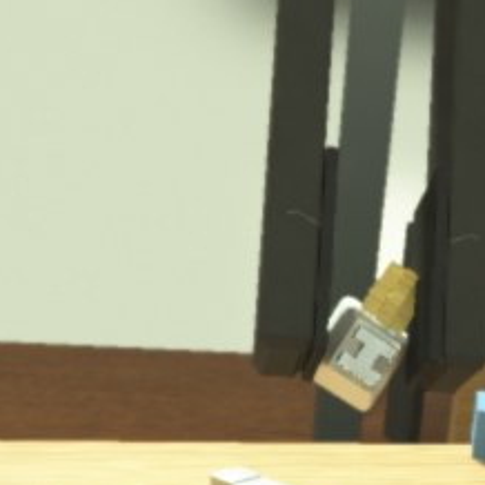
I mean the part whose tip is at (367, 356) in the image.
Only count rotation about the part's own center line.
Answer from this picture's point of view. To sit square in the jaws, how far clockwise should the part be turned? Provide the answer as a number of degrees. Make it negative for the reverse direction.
-28
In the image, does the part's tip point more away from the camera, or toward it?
toward
